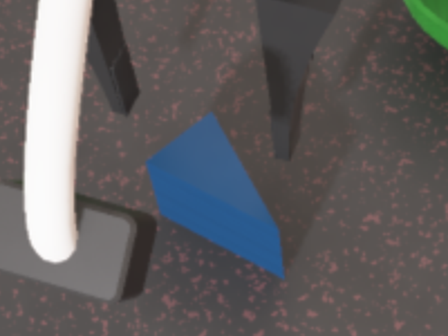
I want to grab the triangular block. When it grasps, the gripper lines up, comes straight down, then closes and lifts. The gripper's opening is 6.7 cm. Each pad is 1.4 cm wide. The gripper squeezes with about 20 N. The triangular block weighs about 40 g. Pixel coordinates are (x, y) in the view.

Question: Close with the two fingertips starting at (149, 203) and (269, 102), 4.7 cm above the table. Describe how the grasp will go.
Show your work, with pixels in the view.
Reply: Way in: clear.
Between the pads: nothing. They close 0.6 cm short of it.
Answer: The fingers miss it, and close on air.
